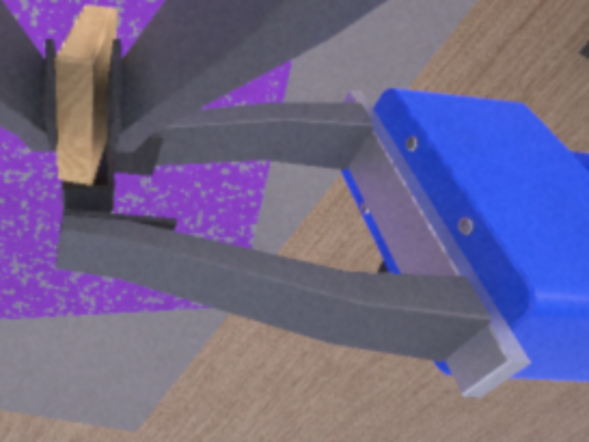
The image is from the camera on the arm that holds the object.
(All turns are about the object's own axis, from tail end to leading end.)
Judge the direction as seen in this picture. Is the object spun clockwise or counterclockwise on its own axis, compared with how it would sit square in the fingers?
clockwise
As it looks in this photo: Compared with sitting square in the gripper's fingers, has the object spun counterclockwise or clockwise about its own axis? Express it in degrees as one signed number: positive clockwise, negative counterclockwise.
14
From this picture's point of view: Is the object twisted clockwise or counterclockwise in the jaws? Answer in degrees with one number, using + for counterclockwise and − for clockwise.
-14
